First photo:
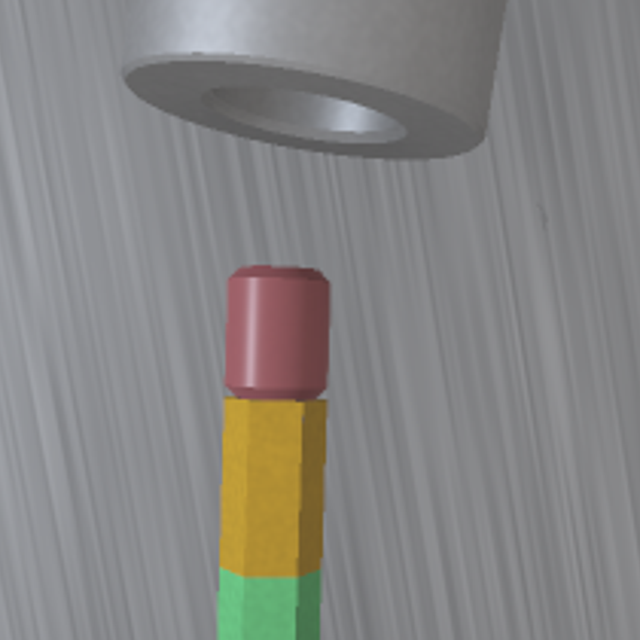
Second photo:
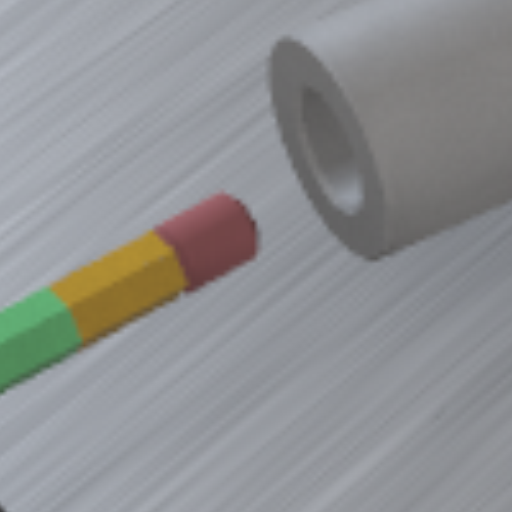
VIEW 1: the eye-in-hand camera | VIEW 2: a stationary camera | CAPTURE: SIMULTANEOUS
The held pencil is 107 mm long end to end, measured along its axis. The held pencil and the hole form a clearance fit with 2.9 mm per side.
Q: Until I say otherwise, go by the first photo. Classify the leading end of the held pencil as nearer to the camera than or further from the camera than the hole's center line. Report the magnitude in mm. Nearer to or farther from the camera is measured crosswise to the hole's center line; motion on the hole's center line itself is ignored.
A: further, 5.7 mm
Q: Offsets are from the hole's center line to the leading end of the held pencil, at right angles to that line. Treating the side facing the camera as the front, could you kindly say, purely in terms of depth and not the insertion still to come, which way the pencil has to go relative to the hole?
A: Toward the front
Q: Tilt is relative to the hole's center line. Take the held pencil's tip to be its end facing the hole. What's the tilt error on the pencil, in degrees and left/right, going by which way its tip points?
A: 6.7° left
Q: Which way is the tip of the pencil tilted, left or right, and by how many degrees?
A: Left, 6.7 degrees
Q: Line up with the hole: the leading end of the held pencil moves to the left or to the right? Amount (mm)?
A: right, 0.1 mm
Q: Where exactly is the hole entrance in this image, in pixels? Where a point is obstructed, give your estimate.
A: (304, 117)
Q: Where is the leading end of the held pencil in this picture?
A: (280, 269)
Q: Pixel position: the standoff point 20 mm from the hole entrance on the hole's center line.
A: (265, 375)
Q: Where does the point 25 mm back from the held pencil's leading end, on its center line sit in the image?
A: (270, 568)
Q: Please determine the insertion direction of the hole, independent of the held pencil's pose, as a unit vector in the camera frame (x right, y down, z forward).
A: [0.15, -0.99, -0.04]
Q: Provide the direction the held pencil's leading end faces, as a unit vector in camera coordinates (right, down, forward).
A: [0.03, -1.00, -0.05]
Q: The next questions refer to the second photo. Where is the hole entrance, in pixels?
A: (327, 149)
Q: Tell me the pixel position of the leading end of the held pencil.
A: (242, 222)
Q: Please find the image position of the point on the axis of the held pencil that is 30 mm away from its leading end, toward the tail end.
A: (22, 341)
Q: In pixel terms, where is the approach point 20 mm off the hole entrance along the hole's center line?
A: (172, 215)
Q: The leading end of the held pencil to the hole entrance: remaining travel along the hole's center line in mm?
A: 11.4 mm
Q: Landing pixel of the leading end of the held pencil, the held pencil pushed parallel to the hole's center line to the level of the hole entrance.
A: (329, 185)
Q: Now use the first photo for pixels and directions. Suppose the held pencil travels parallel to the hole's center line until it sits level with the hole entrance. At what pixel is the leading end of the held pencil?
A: (300, 131)
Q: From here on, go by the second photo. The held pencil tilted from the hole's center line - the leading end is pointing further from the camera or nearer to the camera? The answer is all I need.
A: further
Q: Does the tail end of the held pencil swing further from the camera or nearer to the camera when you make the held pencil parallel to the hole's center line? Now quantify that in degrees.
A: further, 4.9 deg
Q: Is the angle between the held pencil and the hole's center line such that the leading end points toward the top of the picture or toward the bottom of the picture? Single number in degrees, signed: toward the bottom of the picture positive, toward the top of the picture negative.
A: -4.6
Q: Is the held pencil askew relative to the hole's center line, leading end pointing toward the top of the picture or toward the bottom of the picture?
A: up
